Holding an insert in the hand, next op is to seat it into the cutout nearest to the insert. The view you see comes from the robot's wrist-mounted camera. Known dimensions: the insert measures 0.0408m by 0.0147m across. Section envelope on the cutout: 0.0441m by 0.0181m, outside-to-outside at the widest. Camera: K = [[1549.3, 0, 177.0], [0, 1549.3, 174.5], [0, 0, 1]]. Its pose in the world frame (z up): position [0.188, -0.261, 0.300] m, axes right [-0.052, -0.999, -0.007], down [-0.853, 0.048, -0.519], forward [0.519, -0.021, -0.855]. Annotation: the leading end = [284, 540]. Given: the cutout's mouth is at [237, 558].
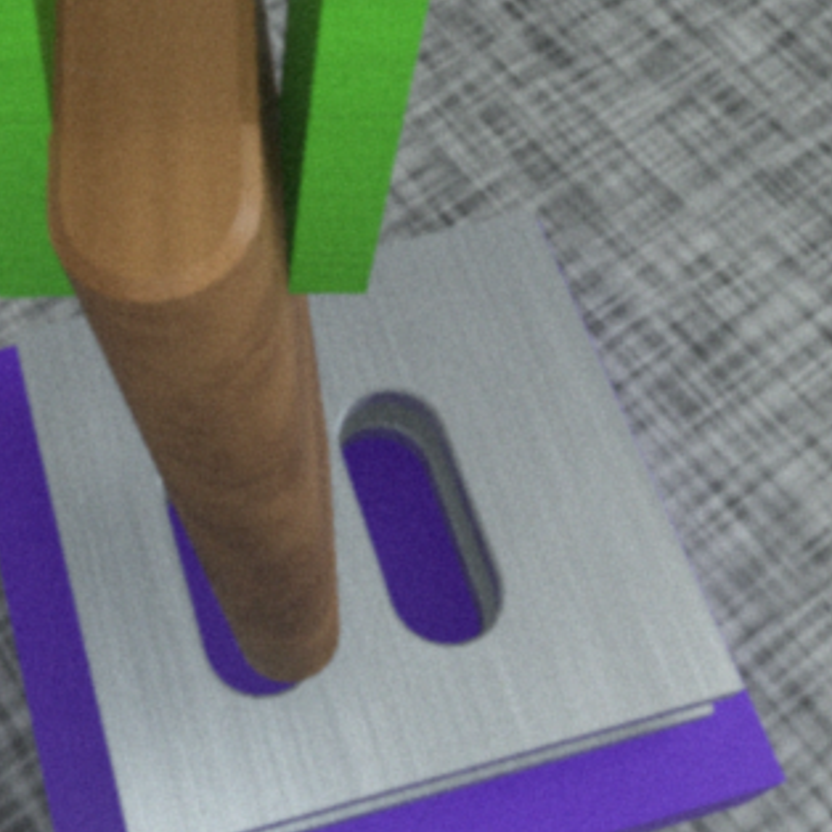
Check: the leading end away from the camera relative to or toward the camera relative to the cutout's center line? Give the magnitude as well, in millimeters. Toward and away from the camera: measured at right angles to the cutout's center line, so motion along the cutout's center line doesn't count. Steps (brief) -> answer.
Leading end at [284, 540], cutout at [237, 558]
Gap along the axis ≈ 25.7 mm
Pushed straight in, it lands at [276, 591]
Its miss has a component of 27.5 px toward the camera
Scale that way ≈ 6.1 px/mm
Offset = 27.5 / 6.1 = 4.5 mm
So: 4.5 mm toward
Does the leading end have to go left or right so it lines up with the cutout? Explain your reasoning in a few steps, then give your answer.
Leading end at [284, 540], cutout at [237, 558]
Gap along the axis ≈ 25.7 mm
Pushed straight in, it lands at [276, 591]
Its miss has a component of 43.2 px right
Scale that way ≈ 6.21 px/mm
Offset = 43.2 / 6.21 = 7.0 mm
So: left
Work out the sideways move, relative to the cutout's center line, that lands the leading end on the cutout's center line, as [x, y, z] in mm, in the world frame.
[5.8, 5.9, 0.0]
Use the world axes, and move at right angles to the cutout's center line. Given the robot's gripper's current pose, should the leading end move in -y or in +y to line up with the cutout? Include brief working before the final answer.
Move right ≈ -7.0 mm, along [-0.20, -0.98, 0.00]
Move away from the camera ≈ 4.5 mm, along [0.98, -0.20, 0.00]
y: -7.0 × -0.98 + 4.5 × -0.2 = 6.0 mm
So: +y
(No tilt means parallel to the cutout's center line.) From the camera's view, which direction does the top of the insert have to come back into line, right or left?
Right
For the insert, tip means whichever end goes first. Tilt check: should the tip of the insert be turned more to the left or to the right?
left
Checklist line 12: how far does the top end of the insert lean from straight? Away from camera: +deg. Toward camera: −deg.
-4°
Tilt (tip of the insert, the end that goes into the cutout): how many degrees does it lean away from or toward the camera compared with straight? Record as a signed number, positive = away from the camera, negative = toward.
4°
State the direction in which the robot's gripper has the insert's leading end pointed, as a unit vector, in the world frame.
[0.04, -0.13, -0.99]
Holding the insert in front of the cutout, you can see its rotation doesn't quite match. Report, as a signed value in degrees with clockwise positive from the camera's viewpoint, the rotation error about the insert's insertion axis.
+14 degrees
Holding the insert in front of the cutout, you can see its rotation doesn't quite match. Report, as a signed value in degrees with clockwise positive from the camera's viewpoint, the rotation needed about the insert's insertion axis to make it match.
-14 degrees
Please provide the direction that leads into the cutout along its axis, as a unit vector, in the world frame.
[0.00, 0.00, -1.00]
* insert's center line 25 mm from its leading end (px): [271, 490]
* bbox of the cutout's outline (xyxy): [161, 433, 316, 694]
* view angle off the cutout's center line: 17°
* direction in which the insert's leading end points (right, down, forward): [0.13, 0.47, 0.87]
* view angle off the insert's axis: 16°
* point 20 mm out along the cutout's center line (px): [240, 517]
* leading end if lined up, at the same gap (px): [241, 504]
